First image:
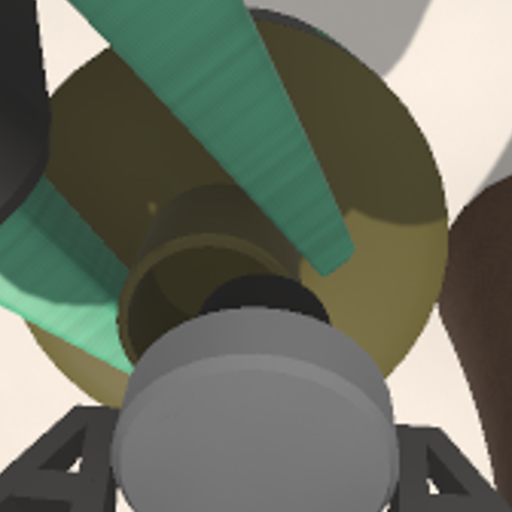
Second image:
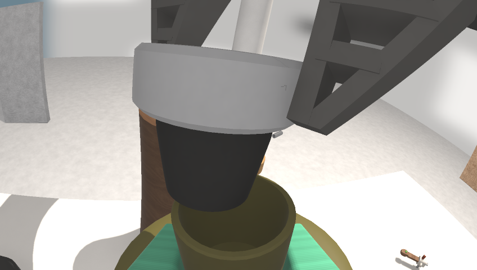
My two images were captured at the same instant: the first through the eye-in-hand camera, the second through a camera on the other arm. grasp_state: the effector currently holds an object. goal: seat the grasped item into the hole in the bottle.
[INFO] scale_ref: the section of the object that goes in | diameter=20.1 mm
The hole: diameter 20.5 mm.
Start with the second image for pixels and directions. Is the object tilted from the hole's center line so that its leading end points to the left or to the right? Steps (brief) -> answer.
Leading end at (207, 185)
20 mm back along its center line: (219, 82)
If it were straight, that would be at (201, 84)
The difference has a component of 17.4 px to the right
At about 6.2 px/mm, that's 17.4 / 6.2 = 2.8 mm
Its tail end leans asin(2.8 / 20) = 8° that way, so its leading end points to the left
Answer: left

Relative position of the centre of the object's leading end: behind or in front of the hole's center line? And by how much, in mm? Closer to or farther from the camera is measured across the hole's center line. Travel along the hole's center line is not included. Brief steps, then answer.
The second image: leading end at (207, 185), hole at (233, 206)
The first image: leading end at (263, 331), hole at (209, 325)
Let g be the gap along the axis, d the offset away from the second image's camera, and s the offset to the right in the second image
s ≈ -4.7 mm
In the second image it looks 4.1 mm out along the axis: 0.71 g + 0.7 d + 0.05 s = 4.1
In the first image it looks 6.5 mm across the axis (right is positive): 0.79 d - 0.61 s = 6.5
Solving: g = 1.6 mm, d = 4.6 mm
Answer: 4.6 mm behind

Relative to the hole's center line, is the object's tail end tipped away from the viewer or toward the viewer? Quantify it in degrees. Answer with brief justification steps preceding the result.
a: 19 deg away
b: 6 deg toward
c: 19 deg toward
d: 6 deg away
Leading end at (207, 185)
20 mm back along its center line: (219, 82)
If it were straight, that would be at (201, 84)
The difference has a component of 3.4 px away from the viewer
At about 1.58 px/mm, that's 3.4 / 1.58 = 2.2 mm
Its tail end leans asin(2.2 / 20) = 6° that way, so its leading end points toward the viewer
Answer: d
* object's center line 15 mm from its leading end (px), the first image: (258, 410)
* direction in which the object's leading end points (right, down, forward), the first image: [0.04, -0.60, 0.80]
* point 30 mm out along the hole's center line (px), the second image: (233, 31)
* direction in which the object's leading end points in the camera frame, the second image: [-0.13, 0.94, 0.32]
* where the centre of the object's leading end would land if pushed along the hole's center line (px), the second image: (208, 191)
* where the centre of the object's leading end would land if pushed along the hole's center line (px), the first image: (263, 326)

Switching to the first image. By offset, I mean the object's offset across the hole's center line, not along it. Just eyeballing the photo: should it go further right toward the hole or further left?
It should go further left.

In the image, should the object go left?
Yes
